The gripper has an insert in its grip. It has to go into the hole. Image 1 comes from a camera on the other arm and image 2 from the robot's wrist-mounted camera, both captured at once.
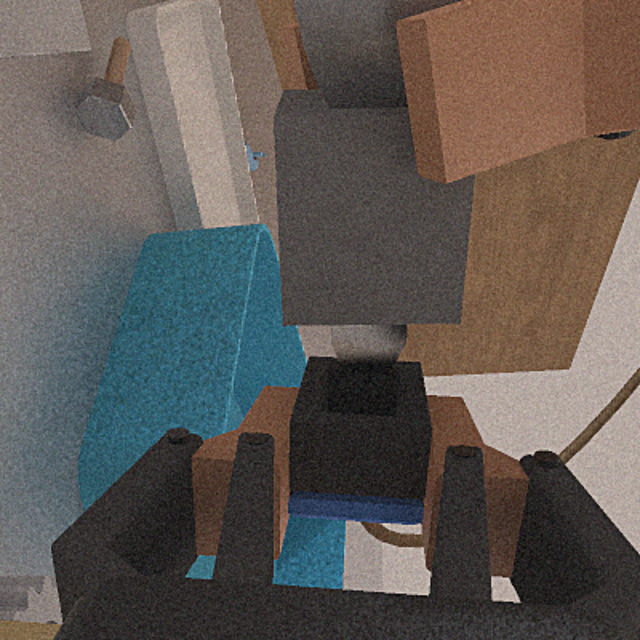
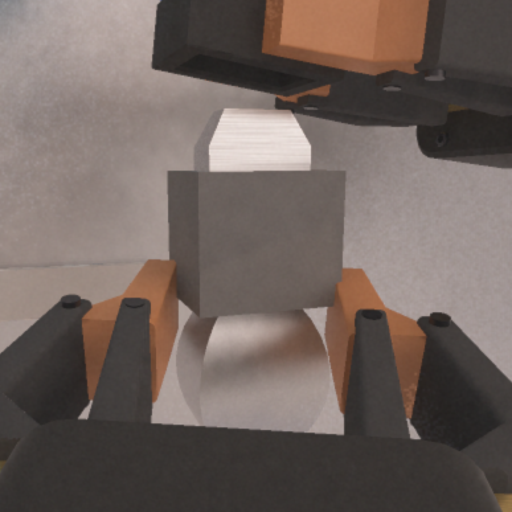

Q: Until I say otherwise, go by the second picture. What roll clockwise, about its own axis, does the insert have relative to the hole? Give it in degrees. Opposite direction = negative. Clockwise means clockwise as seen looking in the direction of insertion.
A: -5

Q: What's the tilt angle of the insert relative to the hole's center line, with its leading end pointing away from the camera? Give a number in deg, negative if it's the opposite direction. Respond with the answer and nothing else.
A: -5

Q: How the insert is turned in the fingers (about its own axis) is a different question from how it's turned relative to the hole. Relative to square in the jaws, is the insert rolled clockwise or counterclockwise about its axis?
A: Clockwise

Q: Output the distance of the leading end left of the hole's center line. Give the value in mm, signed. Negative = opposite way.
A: -2.9

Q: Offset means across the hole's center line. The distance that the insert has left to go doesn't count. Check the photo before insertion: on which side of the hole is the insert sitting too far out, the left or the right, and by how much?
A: The right, 2.9 mm

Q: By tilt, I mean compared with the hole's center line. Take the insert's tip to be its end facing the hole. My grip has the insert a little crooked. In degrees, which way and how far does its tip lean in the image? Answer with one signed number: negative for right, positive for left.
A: 6°

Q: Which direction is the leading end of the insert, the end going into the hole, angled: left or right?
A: left

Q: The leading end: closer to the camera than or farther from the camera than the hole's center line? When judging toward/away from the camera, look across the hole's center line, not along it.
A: Farther
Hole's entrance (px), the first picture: (363, 387)
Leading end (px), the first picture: (364, 355)
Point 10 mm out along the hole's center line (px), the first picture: (365, 345)
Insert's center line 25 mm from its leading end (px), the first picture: (366, 242)
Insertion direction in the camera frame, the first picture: [-0.03, 0.91, 0.41]
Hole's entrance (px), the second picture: (244, 74)
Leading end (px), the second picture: (251, 110)
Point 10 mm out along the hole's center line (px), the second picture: (240, 114)
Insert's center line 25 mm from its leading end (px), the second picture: (251, 205)
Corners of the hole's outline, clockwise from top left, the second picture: (177, 69), (201, 55), (312, 80), (279, 91)
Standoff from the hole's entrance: 8.6 mm
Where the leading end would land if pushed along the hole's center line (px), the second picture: (255, 77)
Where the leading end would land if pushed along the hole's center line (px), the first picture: (361, 392)
